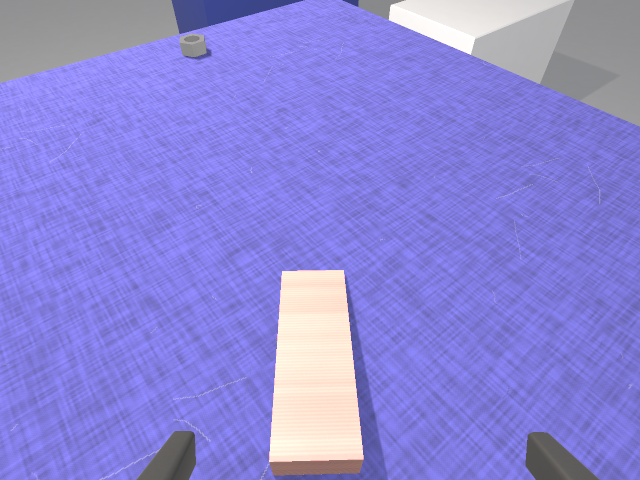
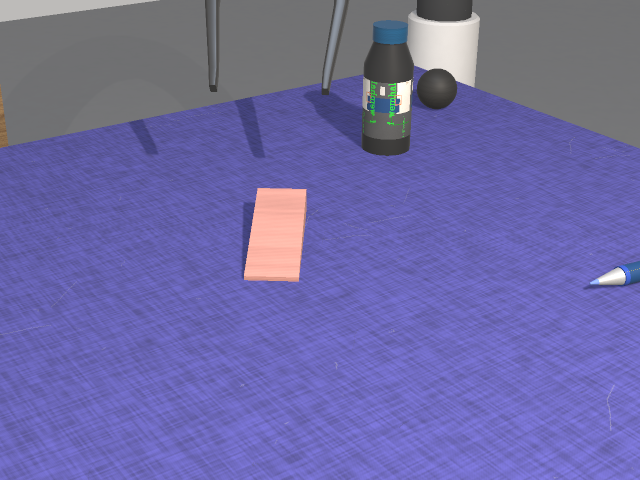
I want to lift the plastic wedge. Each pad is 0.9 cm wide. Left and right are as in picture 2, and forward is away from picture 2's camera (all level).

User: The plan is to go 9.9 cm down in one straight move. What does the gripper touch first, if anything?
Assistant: The table
